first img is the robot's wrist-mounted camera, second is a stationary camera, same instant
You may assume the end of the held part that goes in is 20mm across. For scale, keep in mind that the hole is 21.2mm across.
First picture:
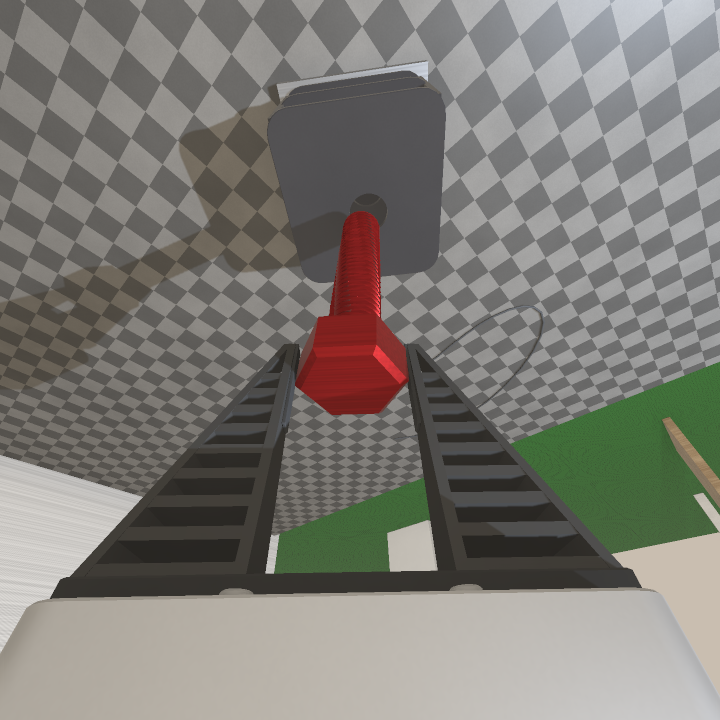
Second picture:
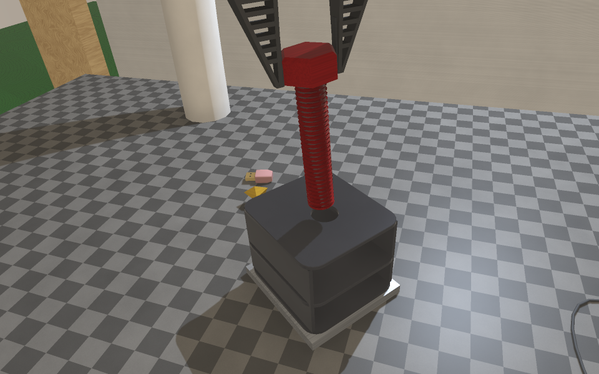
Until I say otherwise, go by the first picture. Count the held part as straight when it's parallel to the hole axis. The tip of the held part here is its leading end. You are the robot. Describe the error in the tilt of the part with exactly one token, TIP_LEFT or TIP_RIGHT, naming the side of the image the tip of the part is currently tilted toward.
TIP_RIGHT
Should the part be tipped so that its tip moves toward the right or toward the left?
Its tip should move toward the left.
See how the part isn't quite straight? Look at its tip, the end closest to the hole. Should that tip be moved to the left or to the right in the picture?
Left
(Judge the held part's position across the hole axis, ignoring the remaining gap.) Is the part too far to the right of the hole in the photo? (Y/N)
N
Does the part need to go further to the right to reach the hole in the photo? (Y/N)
Y
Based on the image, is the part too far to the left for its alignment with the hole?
Yes
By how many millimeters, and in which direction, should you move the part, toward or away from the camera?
2 mm toward the camera
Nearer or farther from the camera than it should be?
farther
